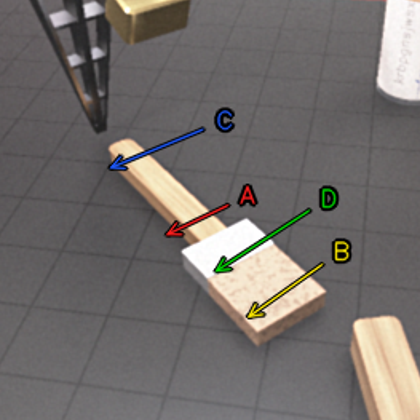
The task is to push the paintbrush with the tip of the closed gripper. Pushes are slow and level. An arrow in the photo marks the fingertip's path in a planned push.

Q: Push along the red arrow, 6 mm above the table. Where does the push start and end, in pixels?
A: From (228, 205) to (167, 234)

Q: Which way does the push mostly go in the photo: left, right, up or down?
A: left

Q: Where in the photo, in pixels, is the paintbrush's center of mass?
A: (211, 239)

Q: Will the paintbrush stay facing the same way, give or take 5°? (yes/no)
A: no
